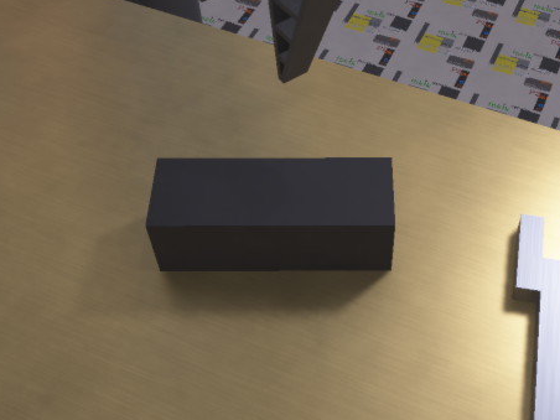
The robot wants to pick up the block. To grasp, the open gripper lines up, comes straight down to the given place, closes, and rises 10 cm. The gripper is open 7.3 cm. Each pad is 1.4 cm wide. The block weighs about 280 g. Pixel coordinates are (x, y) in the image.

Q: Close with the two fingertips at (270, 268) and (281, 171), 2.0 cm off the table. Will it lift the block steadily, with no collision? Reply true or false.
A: true
